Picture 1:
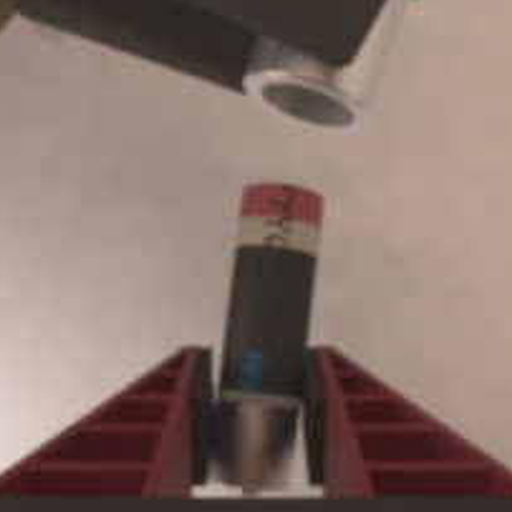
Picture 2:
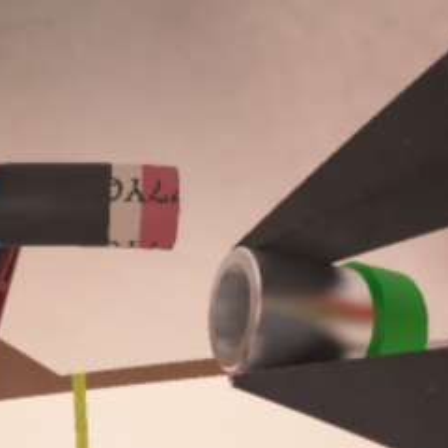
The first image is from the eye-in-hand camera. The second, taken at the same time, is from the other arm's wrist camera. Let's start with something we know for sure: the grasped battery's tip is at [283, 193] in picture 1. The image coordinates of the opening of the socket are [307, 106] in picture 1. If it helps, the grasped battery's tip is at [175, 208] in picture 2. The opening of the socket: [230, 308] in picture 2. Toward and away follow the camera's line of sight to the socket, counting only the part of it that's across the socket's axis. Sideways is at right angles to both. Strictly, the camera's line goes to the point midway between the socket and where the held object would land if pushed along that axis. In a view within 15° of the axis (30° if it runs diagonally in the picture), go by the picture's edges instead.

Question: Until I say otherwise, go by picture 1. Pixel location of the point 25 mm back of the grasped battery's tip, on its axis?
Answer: [266, 336]
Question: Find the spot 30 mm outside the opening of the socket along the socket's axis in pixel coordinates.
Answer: [248, 289]
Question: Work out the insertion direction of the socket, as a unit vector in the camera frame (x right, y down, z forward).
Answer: [0.31, -0.95, 0.08]
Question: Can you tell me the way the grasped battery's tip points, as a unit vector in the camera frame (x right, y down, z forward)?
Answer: [0.12, -0.99, 0.11]
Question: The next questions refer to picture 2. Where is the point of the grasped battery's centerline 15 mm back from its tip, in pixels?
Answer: [83, 204]
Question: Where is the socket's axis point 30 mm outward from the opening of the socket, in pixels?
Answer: [49, 290]
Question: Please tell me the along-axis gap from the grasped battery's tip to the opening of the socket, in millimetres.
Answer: 10.6
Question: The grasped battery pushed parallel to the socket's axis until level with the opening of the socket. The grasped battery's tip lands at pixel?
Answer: [233, 218]
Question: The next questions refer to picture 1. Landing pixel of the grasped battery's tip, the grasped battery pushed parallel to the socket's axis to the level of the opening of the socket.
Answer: [302, 136]
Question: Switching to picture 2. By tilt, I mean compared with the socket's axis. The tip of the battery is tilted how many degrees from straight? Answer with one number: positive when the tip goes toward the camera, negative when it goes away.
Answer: +10.0°
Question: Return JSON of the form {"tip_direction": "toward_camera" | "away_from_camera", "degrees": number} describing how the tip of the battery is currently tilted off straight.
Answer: {"tip_direction": "toward_camera", "degrees": 10.0}
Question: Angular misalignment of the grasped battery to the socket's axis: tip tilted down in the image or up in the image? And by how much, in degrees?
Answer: 4.2° up
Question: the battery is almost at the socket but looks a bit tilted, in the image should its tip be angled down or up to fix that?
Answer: its tip should be angled down.
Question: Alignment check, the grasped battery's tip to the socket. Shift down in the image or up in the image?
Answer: Down
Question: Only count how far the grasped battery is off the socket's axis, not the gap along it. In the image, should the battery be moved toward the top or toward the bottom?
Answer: Bottom
